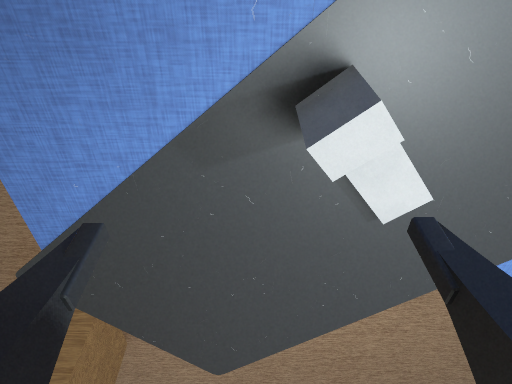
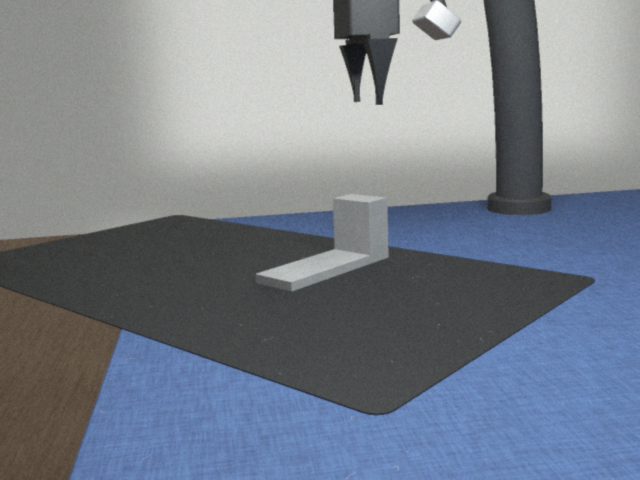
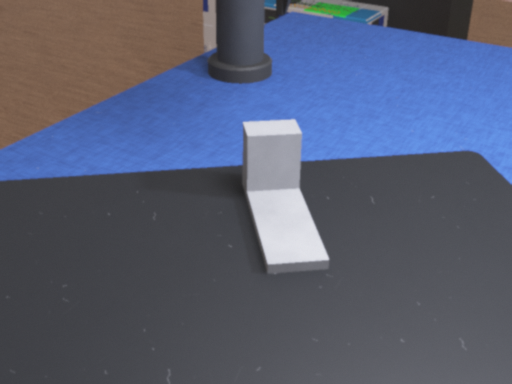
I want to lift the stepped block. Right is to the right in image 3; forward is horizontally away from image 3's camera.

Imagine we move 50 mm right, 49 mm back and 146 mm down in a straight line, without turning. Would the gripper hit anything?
No.
